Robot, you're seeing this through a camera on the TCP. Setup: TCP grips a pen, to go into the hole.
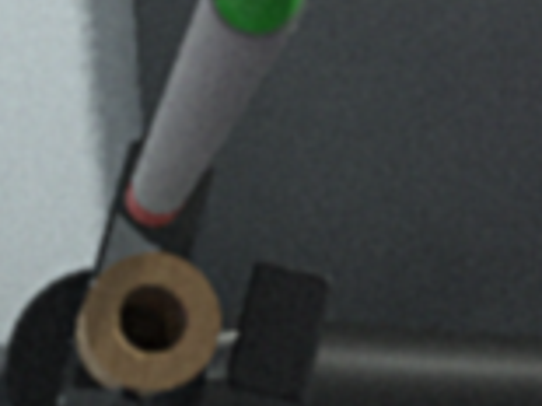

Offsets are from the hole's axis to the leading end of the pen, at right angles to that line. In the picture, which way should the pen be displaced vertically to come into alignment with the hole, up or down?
Down
